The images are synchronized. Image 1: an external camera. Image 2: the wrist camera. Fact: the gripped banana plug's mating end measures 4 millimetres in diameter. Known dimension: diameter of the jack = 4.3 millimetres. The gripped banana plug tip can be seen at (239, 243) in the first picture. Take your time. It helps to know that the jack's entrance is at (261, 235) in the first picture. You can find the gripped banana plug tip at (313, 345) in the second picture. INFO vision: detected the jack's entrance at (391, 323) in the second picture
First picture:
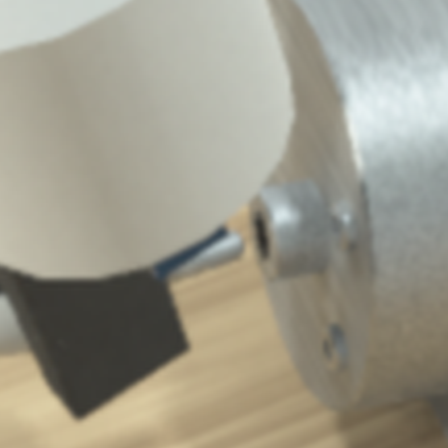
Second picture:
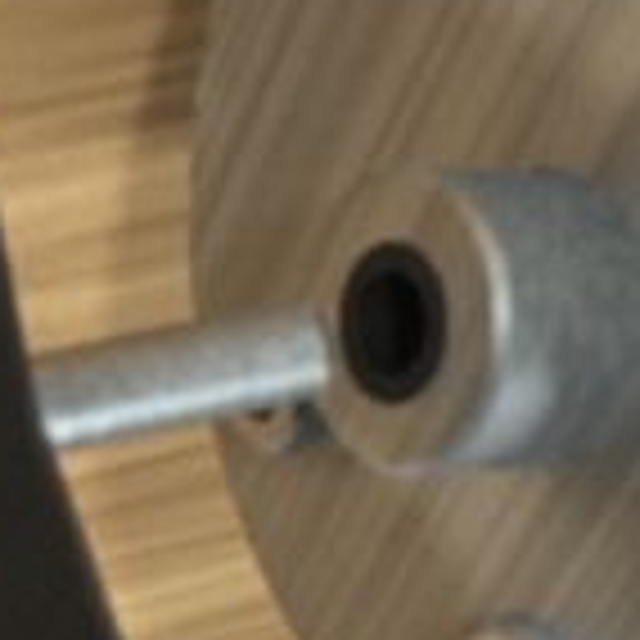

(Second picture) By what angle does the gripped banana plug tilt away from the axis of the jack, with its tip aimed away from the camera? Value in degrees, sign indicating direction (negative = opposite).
-9
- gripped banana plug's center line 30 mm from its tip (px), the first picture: (38, 315)
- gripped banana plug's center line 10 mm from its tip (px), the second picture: (82, 395)

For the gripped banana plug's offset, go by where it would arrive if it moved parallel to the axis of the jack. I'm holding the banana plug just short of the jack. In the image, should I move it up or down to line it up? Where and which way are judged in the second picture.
up

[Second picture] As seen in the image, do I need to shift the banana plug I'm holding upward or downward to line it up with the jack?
upward
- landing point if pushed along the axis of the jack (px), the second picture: (383, 343)
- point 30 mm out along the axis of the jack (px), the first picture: (42, 274)
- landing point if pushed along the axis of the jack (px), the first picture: (264, 239)

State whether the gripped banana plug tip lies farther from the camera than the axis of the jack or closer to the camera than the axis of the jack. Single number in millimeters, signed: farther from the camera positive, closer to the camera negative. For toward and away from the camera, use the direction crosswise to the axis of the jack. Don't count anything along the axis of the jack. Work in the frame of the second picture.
1
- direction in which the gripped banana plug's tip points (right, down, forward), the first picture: [0.86, -0.38, 0.33]

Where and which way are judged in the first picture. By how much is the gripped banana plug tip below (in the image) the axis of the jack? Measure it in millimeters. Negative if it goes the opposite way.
1

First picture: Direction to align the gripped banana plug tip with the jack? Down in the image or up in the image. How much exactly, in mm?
up, 1 mm
